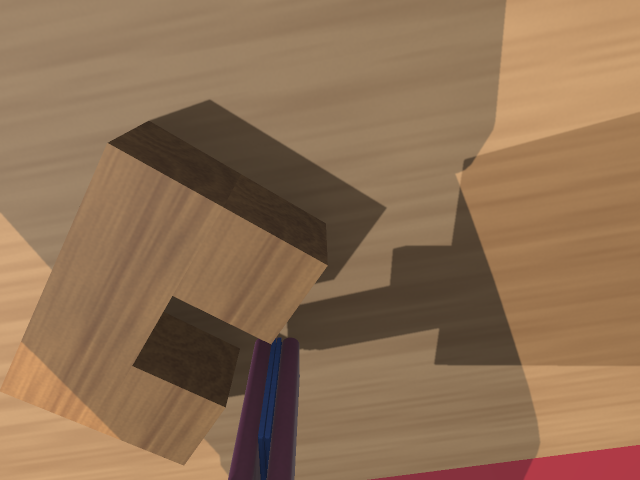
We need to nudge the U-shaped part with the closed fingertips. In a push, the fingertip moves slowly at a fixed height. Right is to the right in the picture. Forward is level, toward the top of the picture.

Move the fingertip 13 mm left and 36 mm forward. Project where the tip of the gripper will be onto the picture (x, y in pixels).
(218, 239)

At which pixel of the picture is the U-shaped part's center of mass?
(158, 300)

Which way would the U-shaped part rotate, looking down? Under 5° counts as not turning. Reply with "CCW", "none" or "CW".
CCW

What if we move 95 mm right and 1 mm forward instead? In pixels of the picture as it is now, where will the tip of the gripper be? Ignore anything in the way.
(630, 356)
